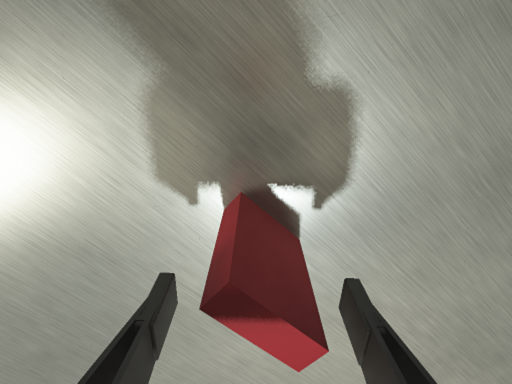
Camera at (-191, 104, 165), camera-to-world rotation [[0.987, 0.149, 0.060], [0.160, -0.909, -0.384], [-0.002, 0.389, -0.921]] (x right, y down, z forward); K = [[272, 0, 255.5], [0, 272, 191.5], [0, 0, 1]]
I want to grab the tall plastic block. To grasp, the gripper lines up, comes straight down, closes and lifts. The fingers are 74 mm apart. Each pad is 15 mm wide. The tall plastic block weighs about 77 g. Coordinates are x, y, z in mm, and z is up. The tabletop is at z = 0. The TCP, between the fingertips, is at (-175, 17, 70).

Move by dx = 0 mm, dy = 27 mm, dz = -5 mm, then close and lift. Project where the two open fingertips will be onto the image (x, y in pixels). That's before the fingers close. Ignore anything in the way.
(182, 232) and (354, 237)

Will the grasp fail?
Yes

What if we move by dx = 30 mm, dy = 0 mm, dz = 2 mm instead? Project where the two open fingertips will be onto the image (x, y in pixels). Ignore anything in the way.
(243, 300) and (407, 305)

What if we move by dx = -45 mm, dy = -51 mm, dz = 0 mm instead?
(83, 354) and (228, 358)

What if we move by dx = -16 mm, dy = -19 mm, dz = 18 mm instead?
(123, 351) and (303, 356)

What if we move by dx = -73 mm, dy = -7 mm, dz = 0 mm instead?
(11, 280) and (178, 285)

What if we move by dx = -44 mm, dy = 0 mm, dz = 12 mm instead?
(57, 295) and (242, 300)

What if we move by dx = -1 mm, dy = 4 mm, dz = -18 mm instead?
(185, 256) and (331, 261)
